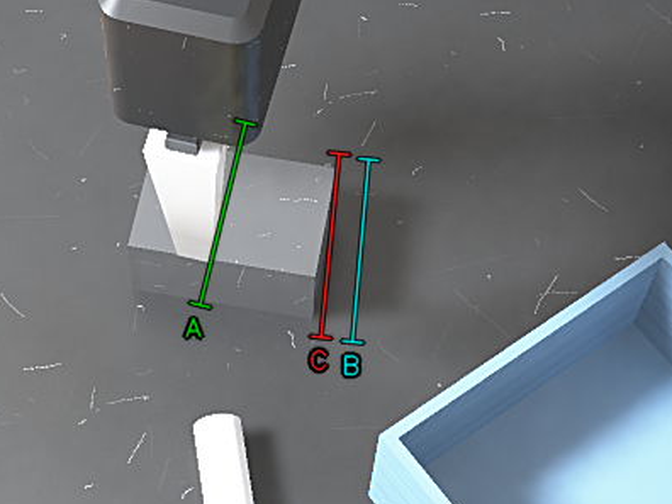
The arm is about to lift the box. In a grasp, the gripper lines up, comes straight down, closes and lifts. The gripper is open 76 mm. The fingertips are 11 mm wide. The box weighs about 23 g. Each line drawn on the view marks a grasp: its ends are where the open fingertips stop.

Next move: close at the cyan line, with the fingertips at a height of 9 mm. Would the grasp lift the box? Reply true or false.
false
